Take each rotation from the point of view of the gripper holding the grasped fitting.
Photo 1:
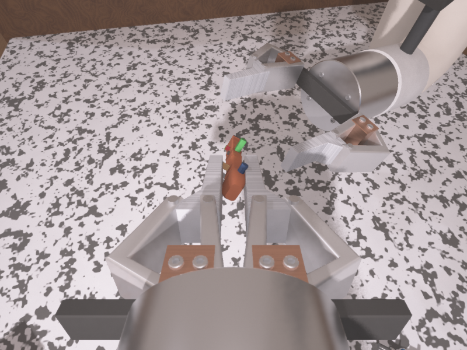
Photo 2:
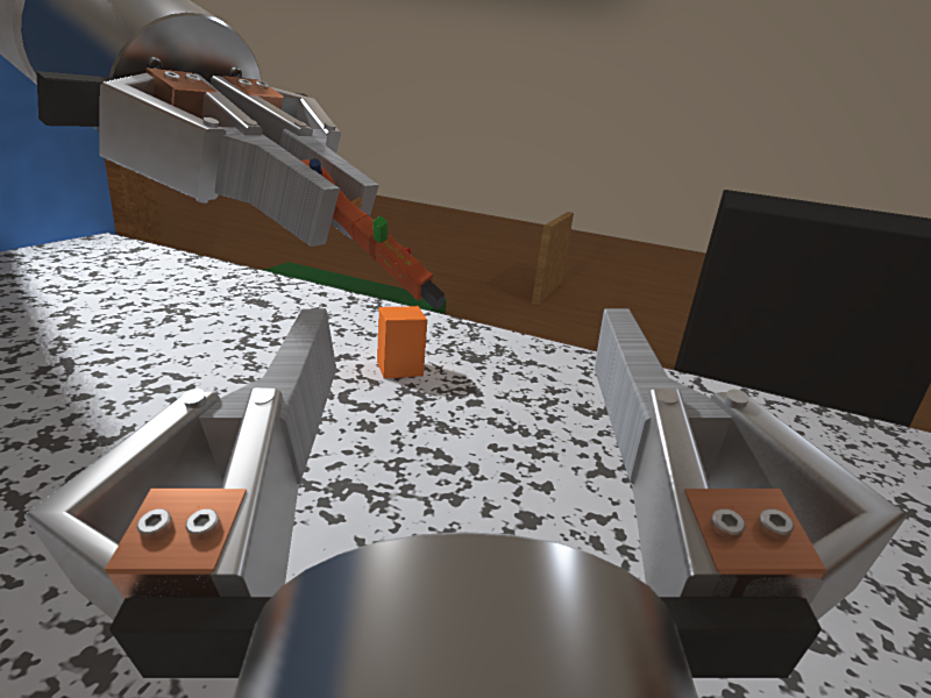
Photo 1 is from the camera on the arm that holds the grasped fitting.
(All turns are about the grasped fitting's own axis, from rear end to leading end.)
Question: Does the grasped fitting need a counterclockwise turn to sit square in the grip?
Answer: yes
